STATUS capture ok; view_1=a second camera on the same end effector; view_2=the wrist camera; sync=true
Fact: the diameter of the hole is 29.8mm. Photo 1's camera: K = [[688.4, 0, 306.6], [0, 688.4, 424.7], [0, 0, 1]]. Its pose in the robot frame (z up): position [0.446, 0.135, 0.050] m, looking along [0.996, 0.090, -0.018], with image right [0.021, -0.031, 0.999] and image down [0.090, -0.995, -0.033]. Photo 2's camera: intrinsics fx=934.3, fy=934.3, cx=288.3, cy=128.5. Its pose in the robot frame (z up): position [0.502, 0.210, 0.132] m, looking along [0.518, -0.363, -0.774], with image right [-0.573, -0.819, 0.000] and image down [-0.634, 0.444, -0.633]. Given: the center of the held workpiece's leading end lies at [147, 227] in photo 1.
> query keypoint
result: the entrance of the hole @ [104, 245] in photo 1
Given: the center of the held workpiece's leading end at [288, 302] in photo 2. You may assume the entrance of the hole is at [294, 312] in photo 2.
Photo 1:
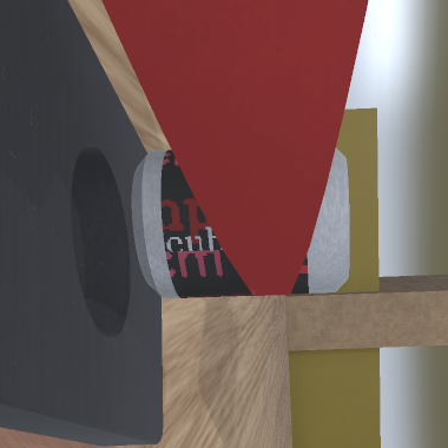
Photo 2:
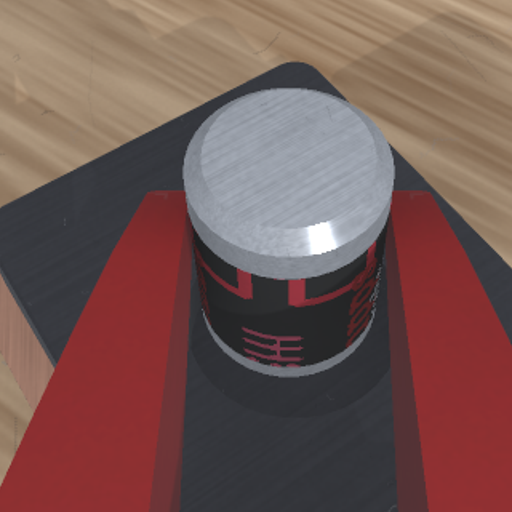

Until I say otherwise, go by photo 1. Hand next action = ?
It's lined up and straight, so push it straight in.
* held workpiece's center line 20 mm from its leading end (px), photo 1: [274, 222]
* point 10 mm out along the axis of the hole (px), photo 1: [167, 242]
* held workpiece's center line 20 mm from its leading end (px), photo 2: [288, 216]
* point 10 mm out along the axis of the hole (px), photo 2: [294, 275]
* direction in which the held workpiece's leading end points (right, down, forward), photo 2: [0.00, 0.63, 0.77]
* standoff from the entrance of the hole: 0.73 cm
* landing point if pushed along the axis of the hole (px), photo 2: [288, 329]
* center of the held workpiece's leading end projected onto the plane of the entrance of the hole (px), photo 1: [101, 228]
